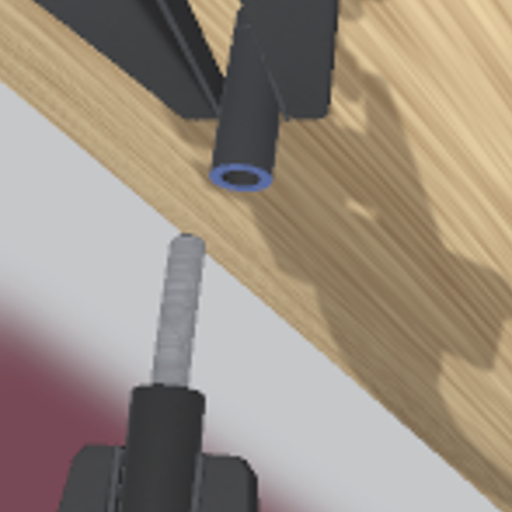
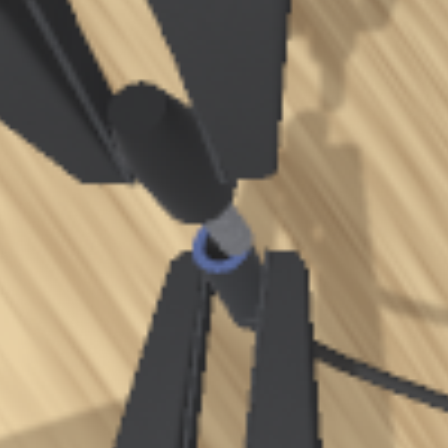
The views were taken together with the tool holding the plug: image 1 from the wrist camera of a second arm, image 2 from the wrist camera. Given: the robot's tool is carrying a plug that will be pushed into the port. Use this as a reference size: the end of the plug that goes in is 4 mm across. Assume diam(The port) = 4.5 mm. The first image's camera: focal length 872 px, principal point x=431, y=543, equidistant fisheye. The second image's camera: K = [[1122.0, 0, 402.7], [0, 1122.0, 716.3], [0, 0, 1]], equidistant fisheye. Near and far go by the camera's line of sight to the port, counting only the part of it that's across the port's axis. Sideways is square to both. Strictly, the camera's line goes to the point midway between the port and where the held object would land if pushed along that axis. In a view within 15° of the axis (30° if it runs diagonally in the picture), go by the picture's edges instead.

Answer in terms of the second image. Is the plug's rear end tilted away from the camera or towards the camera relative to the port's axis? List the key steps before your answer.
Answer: If it were straight, the plug would be seen about 26° from end-on
It's seen about 22° from end-on
Its rear end leans 26 - 22 = 4° towards the camera, so its tip points away from the camera
So: Towards

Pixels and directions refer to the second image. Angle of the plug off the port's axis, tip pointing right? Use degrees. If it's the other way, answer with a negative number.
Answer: 4

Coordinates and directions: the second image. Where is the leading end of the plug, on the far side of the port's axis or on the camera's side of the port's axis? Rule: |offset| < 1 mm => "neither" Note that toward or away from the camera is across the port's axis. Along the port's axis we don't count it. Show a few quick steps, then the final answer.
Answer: The second image: tip at x=237, y=240, port at x=220, y=245
The first image: tip at x=188, y=239, port at x=241, y=178
Let g be the gap along the axis, d the offset away from the second image's camera, and s the offset to the right in the second image
s ≈ 2.0 mm
In the second image it looks -0.4 mm out along the axis: 0.44 g + 0.9 d - 0.01 s = -0.4
In the first image it looks 7.3 mm out along the axis: 0.91 g + 0.3 d + 0.3 s = 7.3
Solving: g = 8.9 mm, d = -4.8 mm
So: Camera's side
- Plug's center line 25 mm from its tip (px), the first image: x=161, y=461
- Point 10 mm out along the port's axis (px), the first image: x=230, y=258
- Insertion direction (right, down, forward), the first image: [0.05, -1.00, 0.03]
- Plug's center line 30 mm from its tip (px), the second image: x=164, y=145
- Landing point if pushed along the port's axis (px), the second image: x=251, y=268
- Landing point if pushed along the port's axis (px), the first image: x=199, y=166

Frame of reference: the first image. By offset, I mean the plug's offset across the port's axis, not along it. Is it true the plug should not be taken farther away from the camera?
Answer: No

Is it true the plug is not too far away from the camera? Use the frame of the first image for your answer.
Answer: Yes

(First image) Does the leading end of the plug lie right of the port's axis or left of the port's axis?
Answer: Left
